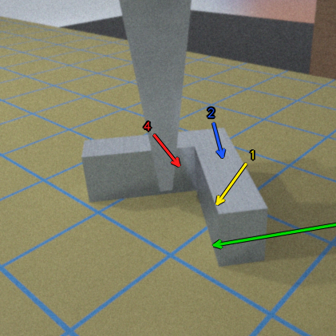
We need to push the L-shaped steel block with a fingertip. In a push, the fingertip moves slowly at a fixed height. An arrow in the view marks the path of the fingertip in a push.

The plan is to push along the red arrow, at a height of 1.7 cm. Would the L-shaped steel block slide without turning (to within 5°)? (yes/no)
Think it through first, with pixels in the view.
The push goes from [154, 135] to [178, 165].
In the view, it goes mostly down.
The center of mass is at [186, 177].
The push's line passes through the center of mass.
Pushing down, through the center of mass, slides it with almost no turn.
Answer: yes
